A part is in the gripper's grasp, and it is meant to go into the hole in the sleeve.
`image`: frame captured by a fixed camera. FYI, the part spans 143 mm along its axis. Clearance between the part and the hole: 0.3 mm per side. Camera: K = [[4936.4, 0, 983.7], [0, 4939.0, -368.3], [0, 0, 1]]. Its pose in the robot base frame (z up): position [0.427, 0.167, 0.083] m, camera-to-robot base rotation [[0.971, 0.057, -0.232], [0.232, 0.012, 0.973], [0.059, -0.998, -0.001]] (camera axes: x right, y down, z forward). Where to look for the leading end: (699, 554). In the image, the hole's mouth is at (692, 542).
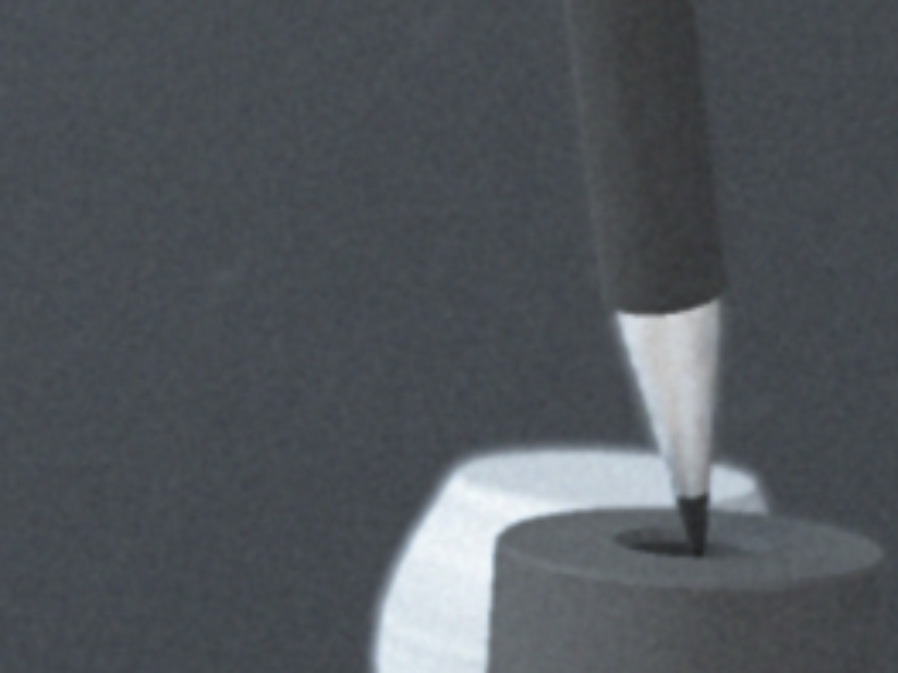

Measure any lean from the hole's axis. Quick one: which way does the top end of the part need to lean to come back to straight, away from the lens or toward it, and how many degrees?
Away from the lens, 16.2°
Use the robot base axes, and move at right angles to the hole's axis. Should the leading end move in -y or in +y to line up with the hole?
+y
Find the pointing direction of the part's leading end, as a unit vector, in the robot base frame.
[0.08, 0.31, -0.95]
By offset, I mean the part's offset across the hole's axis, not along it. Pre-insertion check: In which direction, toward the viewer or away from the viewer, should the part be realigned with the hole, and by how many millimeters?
Away from the viewer, 5 mm
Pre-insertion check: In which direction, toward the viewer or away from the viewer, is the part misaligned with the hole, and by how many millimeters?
Toward the viewer, 5 mm
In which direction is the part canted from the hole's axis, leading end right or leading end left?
right
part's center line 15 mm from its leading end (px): (669, 316)
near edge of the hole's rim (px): (691, 555)
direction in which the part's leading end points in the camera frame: [0.10, 0.95, 0.28]
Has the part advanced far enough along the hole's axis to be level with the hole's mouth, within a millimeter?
yes
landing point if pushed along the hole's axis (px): (699, 559)
